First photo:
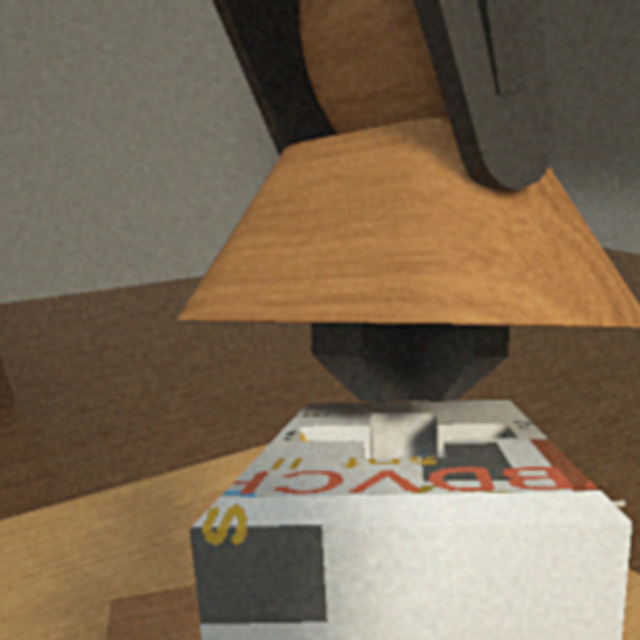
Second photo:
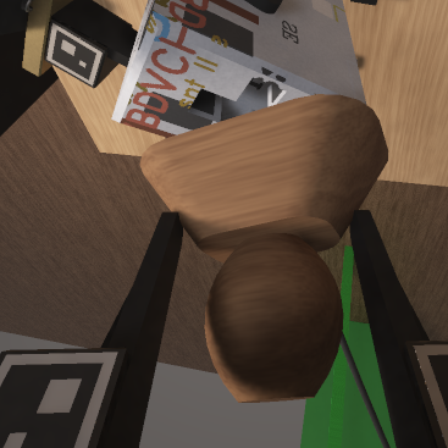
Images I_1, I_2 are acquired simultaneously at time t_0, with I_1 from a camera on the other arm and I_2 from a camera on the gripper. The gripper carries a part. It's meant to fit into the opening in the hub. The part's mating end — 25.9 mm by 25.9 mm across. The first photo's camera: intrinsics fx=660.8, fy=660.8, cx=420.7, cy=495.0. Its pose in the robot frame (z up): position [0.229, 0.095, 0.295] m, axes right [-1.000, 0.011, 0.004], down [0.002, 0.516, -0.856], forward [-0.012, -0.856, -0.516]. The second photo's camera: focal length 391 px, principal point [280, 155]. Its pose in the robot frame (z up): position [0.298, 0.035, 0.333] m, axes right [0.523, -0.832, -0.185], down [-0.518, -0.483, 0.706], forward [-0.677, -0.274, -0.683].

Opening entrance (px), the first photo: [403, 432]
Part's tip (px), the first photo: [404, 397]
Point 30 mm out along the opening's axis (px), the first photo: [398, 165]
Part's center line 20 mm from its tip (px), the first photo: [406, 235]
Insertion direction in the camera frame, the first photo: [0.01, 0.96, 0.29]
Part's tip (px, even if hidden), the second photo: [265, 136]
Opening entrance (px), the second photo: [243, 118]
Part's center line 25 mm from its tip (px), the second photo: [268, 225]
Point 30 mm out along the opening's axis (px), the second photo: [240, 223]
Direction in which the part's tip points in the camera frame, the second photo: [-0.06, -0.82, 0.56]
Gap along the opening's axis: 3 mm
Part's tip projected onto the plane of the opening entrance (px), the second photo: [265, 126]
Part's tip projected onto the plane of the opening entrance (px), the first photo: [405, 423]
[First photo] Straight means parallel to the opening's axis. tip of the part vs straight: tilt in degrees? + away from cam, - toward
-2°
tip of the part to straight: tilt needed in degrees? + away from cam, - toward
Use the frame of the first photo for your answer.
+2°
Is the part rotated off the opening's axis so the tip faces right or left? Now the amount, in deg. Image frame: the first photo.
2° left
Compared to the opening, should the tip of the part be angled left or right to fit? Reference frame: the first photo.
Right.
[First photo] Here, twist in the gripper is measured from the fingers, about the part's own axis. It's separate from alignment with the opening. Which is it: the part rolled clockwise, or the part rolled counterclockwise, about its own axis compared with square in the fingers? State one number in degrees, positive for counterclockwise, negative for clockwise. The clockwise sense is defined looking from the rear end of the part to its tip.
23
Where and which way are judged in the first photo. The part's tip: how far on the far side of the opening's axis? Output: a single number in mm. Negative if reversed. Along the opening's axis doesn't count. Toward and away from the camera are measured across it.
6
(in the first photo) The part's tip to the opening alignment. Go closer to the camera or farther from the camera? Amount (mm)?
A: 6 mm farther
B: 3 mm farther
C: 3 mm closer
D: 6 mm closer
D
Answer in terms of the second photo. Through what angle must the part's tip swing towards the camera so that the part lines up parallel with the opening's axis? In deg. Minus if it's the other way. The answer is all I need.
-3
